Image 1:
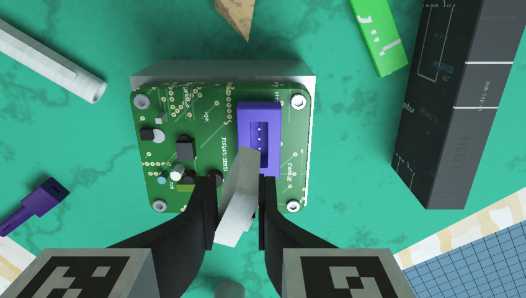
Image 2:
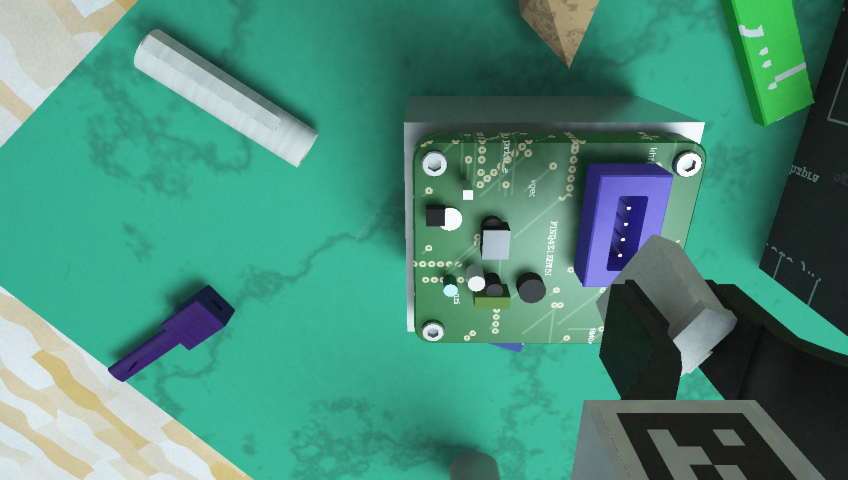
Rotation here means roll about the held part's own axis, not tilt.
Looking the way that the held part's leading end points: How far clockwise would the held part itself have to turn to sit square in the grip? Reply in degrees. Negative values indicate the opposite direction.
-22
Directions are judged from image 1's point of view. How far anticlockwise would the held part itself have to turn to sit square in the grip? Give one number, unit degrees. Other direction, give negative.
22
